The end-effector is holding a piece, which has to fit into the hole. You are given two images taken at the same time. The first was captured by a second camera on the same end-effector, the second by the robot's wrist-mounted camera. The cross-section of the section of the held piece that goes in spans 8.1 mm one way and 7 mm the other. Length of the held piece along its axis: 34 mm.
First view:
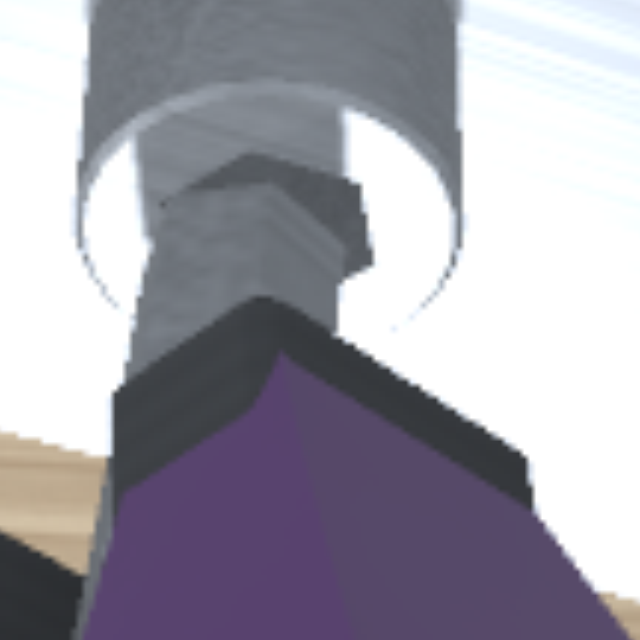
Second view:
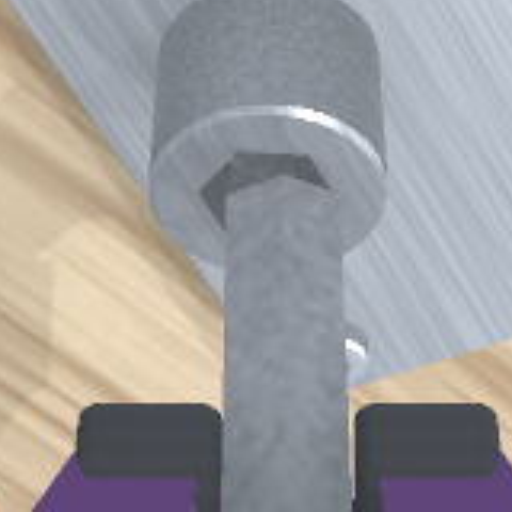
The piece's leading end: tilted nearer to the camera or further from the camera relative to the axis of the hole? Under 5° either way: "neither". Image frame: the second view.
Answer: Nearer
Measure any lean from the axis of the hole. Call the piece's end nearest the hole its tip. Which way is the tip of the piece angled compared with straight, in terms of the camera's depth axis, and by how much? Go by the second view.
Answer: Toward the camera, 6°
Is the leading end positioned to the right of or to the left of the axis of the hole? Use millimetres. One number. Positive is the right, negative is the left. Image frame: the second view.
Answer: 0.9
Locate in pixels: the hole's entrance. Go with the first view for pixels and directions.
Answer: (268, 233)
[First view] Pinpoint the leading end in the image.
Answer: (245, 250)
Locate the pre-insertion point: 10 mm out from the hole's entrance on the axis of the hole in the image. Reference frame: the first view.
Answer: (264, 424)
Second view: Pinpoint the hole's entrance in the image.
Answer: (268, 196)
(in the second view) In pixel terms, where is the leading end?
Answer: (282, 207)
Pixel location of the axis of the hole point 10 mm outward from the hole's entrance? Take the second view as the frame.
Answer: (267, 341)
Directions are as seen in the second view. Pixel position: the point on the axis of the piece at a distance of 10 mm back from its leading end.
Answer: (284, 364)
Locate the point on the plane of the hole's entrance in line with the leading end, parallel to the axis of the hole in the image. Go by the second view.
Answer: (282, 200)
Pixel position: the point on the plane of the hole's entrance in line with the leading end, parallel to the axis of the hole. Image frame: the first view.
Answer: (245, 241)
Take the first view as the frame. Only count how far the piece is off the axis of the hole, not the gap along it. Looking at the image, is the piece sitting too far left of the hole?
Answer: Yes
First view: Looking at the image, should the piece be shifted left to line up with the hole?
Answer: No
